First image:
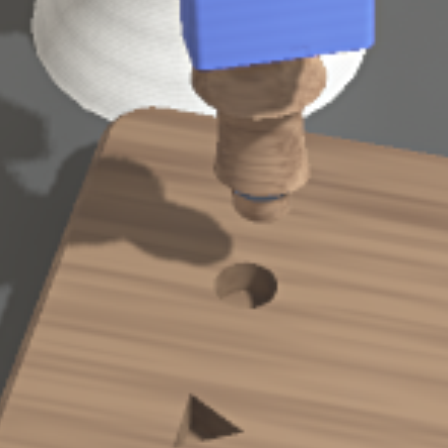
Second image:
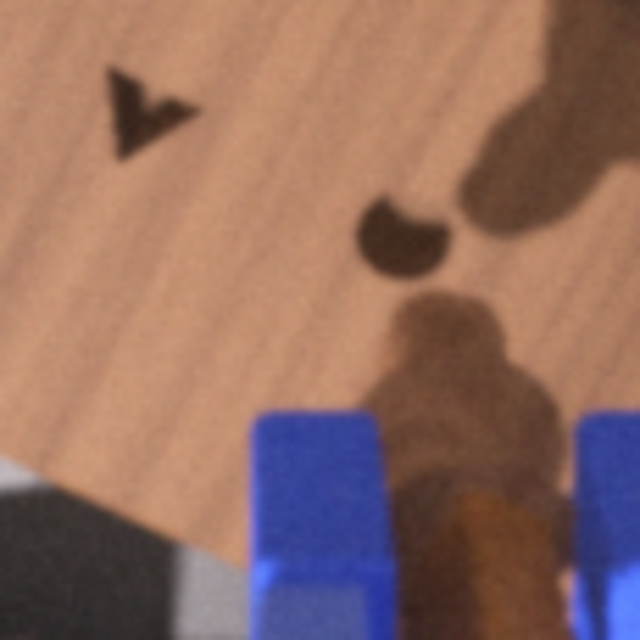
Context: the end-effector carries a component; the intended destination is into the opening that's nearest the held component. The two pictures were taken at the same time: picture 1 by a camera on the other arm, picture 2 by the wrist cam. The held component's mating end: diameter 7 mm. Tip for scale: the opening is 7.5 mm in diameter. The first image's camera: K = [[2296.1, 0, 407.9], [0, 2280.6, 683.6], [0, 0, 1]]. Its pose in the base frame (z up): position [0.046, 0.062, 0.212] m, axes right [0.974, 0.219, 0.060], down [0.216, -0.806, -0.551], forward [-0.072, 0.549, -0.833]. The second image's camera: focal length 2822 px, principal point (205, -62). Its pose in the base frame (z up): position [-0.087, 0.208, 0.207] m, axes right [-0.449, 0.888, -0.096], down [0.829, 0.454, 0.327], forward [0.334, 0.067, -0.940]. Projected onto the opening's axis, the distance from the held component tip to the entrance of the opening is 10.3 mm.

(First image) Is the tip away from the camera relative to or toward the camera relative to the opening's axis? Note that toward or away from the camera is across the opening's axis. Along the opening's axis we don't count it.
away

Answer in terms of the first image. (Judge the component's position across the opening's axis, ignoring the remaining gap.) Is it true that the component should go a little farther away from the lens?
No

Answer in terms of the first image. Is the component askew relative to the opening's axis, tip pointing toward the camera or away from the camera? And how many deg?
toward, 5°

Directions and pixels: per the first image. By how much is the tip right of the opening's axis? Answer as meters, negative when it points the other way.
0.0019

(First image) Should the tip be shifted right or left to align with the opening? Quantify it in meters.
left, 0.0019 m

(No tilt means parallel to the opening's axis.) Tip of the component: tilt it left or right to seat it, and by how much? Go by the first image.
Left by 2°

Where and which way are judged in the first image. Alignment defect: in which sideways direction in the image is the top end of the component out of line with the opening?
Left

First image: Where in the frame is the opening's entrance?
(246, 285)

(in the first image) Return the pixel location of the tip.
(263, 204)

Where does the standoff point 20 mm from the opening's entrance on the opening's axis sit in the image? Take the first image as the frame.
(246, 161)

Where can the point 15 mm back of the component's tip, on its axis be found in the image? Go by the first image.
(259, 97)

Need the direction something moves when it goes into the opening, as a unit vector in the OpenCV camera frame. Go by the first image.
[-0.06, 0.55, 0.83]

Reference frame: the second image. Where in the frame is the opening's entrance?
(403, 236)

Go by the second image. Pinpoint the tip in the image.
(435, 330)

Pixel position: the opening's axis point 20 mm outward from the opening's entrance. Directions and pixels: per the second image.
(395, 359)

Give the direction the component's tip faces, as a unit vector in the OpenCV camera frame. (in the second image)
[0.00, -0.32, 0.95]

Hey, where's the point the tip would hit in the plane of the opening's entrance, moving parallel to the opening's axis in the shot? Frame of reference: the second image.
(438, 269)

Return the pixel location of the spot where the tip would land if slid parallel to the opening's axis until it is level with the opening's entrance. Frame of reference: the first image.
(262, 266)
